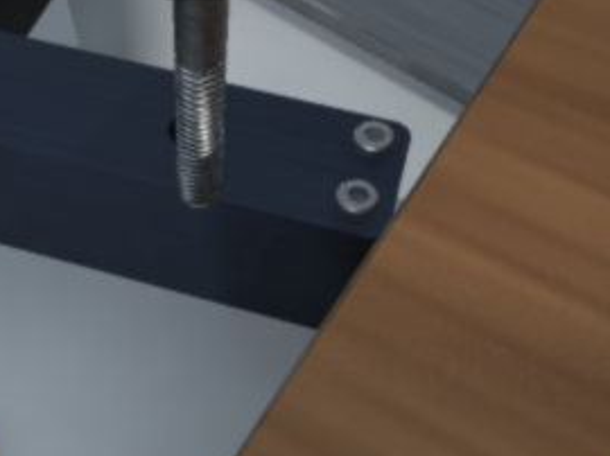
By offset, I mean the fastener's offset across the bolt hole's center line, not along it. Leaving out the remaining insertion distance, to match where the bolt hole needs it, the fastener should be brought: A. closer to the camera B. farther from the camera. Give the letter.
B

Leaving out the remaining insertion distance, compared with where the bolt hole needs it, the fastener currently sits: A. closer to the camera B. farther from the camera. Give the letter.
A

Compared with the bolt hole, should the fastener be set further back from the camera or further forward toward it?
Further back

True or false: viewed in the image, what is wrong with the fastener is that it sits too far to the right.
True
